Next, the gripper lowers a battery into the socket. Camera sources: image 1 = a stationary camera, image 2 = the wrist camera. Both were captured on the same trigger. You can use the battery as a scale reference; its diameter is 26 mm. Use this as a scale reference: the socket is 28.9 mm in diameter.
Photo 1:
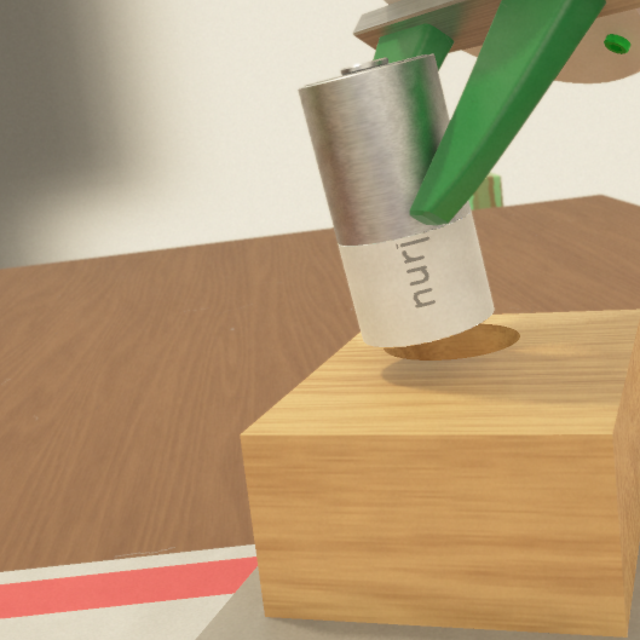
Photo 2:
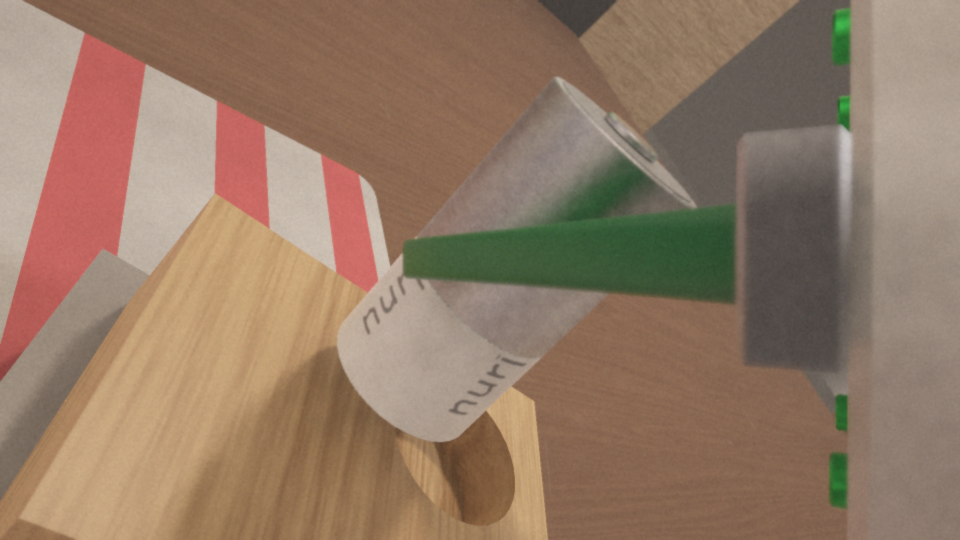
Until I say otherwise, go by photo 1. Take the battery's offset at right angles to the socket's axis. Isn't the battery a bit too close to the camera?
Yes
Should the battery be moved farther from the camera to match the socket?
Yes
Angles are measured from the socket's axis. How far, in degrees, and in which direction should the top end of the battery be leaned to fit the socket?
8° to the right
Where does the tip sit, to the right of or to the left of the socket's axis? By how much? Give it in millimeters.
4.3 mm left
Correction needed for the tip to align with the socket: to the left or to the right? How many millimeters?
4.3 mm right
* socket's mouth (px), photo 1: x=451, y=341
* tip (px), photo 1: x=428, y=325
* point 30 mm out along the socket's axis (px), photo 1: x=437, y=200
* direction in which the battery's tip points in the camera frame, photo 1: [0.24, 0.95, 0.18]
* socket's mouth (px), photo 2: x=458, y=446
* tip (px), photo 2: x=404, y=374
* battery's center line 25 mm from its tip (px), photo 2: x=506, y=268
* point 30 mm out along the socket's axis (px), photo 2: x=583, y=358
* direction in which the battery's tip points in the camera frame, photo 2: [-0.64, 0.68, 0.35]
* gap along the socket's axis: 8.4 mm
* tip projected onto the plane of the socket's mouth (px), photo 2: x=372, y=400
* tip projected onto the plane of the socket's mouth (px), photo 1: x=433, y=367
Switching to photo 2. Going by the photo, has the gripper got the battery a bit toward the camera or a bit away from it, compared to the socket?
A bit toward the camera, 11.7 mm.
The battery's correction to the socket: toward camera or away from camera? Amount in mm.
Away from camera, 11.7 mm.
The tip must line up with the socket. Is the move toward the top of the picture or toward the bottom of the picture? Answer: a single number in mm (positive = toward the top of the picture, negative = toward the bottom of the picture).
-15.0
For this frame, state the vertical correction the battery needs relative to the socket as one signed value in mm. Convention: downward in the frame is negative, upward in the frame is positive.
-15.0 mm
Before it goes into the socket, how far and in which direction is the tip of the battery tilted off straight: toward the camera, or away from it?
4° toward the camera
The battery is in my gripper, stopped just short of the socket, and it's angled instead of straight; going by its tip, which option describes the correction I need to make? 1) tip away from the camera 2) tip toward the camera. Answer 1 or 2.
1
